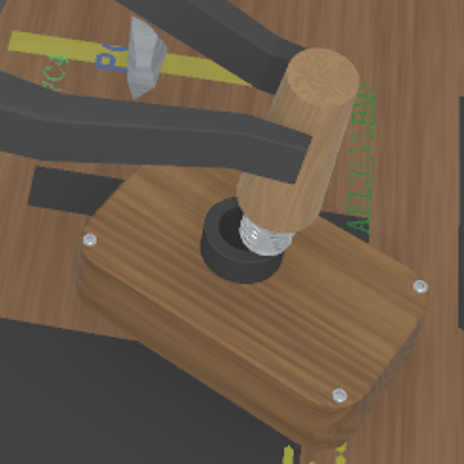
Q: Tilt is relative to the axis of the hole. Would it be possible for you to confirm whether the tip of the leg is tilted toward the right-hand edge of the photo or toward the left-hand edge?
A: It is tilted toward the left-hand edge.
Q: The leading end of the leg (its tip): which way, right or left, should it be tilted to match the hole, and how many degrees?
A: Right, 4°
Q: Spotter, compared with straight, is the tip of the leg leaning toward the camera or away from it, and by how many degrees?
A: Away from the camera, 6°
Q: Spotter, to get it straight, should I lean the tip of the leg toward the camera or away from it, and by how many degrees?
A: Toward the camera, 6°
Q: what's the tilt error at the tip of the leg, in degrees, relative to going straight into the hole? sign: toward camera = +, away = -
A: -6°
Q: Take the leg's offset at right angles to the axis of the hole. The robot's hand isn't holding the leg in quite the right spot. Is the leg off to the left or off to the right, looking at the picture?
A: It's off to the right.
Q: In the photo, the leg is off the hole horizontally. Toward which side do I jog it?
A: The left side
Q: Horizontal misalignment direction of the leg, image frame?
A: right
